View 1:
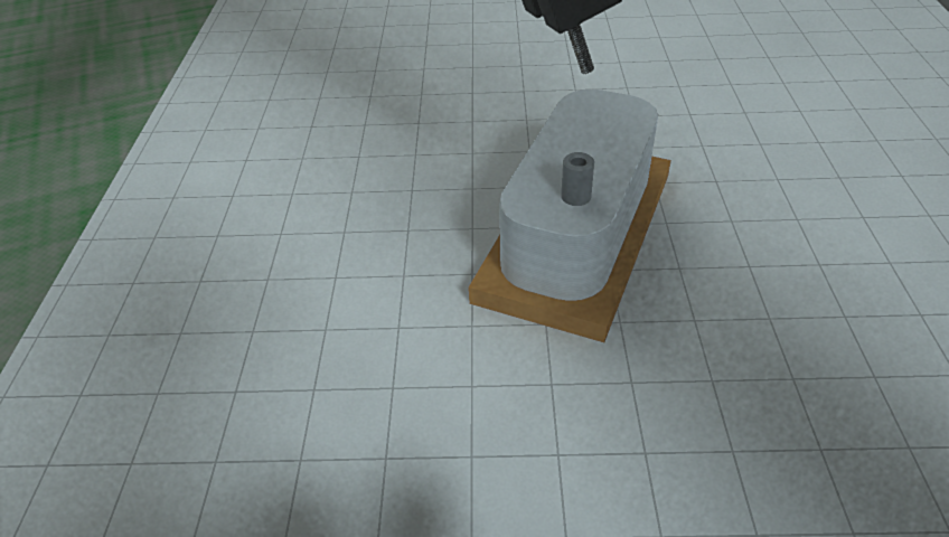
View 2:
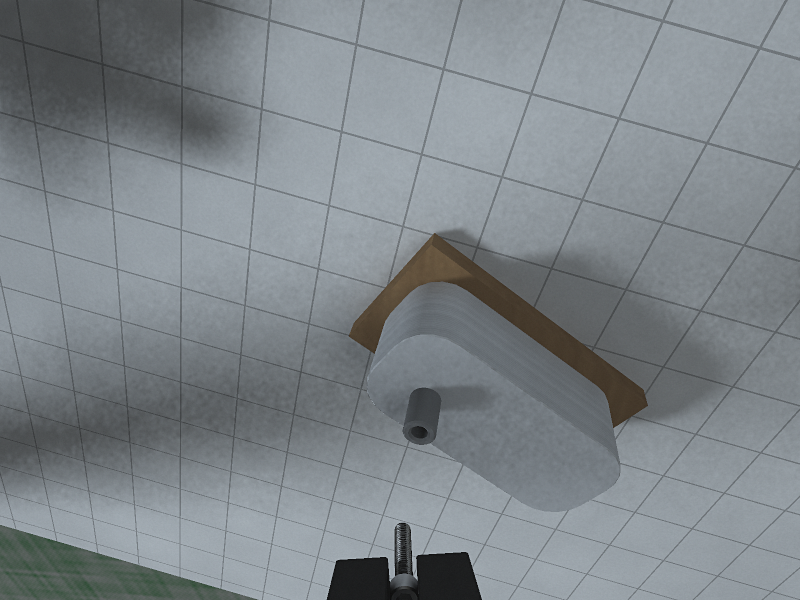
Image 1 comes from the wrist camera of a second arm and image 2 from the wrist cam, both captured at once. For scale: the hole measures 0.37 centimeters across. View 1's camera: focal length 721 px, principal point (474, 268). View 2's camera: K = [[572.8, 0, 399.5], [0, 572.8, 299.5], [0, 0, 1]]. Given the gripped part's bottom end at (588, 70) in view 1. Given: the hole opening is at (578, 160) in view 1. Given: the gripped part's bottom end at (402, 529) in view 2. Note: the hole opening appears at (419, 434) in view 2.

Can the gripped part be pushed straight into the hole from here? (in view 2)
Not yet. Tilt the gripped part's rear end 8 degrees left and 20 degrees farther from the camera, pivoting on its tip. Then guide it straight in.
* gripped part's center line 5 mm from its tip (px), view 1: (581, 49)
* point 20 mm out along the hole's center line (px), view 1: (584, 83)
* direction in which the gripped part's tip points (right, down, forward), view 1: [0.38, 0.72, 0.58]
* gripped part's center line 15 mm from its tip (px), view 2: (404, 590)
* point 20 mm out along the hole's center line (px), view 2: (404, 513)
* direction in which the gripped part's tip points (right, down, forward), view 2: [-0.01, -0.26, 0.97]
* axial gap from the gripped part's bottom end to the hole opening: 22.9 mm
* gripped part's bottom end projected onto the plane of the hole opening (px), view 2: (419, 435)
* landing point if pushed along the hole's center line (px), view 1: (580, 159)
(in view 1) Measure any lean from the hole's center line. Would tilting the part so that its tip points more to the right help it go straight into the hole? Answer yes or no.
no
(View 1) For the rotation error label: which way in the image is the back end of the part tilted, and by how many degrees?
Left, 21°
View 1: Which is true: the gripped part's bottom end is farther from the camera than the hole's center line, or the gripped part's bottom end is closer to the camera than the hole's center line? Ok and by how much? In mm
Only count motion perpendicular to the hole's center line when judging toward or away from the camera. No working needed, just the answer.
farther, 0.3 mm
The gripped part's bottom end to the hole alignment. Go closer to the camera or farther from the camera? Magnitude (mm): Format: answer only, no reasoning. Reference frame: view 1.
closer, 0.3 mm
